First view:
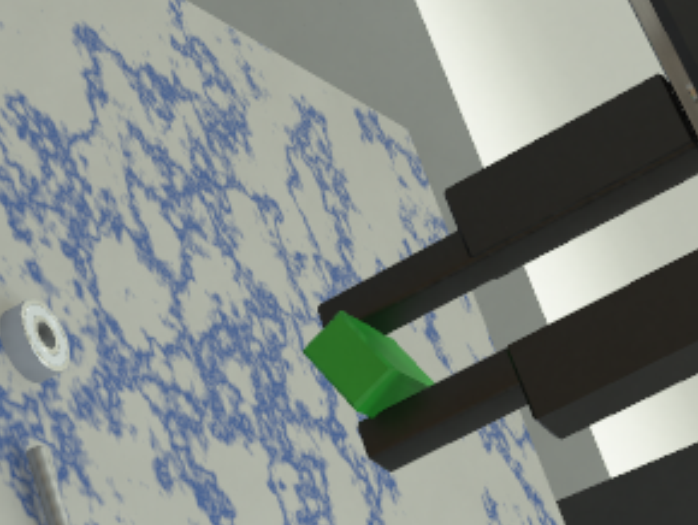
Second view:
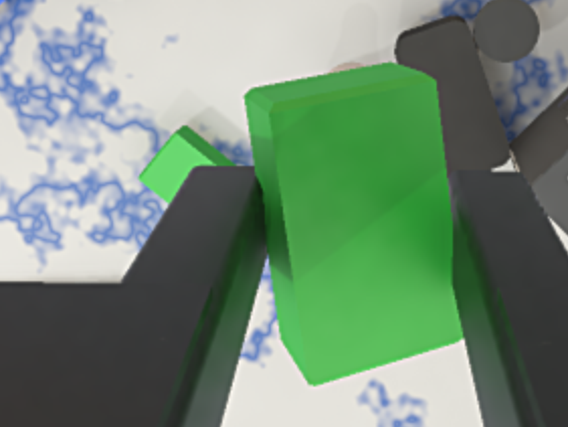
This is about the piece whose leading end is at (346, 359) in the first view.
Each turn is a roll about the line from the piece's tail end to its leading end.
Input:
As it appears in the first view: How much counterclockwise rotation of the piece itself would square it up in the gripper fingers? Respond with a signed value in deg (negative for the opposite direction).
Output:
-19.4

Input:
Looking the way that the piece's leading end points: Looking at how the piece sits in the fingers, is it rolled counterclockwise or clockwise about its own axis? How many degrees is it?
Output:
clockwise, 19.4°

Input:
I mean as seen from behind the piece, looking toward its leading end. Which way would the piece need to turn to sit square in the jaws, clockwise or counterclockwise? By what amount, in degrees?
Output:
counterclockwise, 19.4°
